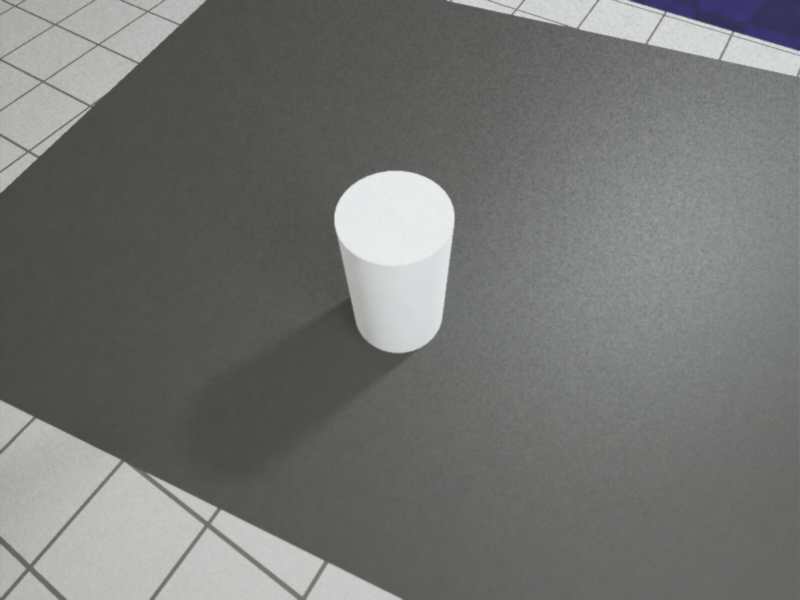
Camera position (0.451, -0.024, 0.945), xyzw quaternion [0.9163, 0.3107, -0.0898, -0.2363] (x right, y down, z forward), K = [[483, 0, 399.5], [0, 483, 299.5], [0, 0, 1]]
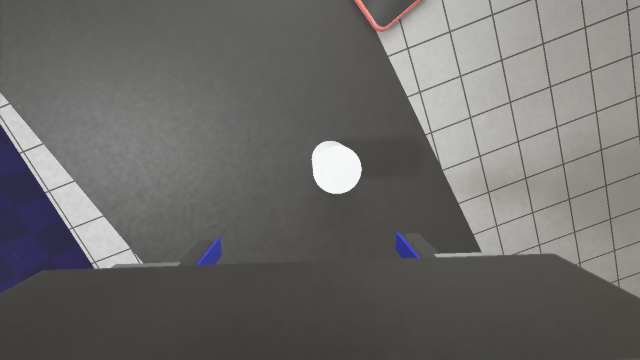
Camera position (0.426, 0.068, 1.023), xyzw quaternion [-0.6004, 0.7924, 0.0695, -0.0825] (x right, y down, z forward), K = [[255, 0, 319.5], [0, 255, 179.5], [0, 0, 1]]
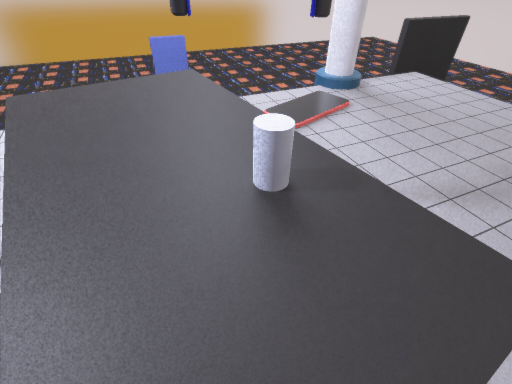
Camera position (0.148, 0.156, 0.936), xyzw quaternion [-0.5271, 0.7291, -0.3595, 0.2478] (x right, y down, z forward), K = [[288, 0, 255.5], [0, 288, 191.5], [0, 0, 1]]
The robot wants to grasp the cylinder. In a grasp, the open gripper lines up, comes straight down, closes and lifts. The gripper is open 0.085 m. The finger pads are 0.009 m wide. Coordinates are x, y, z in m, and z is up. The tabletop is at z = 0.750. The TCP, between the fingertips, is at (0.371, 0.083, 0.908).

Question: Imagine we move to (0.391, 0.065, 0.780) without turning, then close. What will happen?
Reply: It's held firmly, and lifts cleanly.

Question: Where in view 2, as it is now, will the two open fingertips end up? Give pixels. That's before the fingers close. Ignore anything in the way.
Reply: (276, 160) and (364, 159)
